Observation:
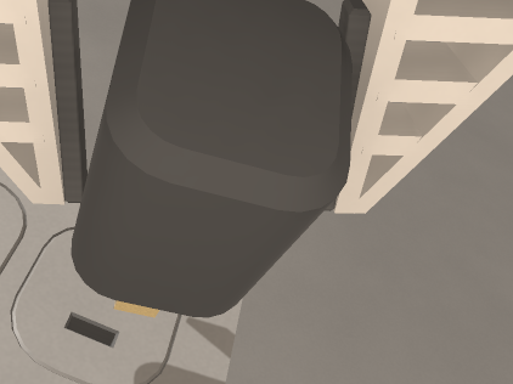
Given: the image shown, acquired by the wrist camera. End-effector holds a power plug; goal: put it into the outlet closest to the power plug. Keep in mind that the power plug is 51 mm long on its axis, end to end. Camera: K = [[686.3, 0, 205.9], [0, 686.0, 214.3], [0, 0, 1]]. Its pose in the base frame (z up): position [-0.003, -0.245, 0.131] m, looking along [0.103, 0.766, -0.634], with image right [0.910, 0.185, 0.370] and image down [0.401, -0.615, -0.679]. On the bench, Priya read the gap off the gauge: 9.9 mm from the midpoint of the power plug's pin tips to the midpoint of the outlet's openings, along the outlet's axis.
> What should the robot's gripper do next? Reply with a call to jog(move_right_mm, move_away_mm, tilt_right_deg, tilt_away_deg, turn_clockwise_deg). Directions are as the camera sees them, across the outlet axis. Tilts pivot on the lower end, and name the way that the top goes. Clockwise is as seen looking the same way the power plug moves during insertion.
jog(-3.3, 0.0, 0, 20, 11)

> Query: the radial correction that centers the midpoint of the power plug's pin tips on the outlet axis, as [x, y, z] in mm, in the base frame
[-3.3, 0.1, 0.0]

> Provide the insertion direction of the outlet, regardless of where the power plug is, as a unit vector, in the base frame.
[0.00, 0.00, -1.00]

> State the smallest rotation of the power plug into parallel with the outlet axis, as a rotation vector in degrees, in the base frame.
[-20, 1, 0]

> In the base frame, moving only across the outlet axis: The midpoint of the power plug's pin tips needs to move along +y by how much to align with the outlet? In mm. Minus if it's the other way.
0.1
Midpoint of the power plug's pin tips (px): [141, 271]
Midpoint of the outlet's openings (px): [104, 300]
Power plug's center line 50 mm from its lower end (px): [244, 70]
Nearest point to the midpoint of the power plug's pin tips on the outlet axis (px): [122, 262]
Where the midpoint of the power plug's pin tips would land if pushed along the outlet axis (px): [122, 309]
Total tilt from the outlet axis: 20 degrees
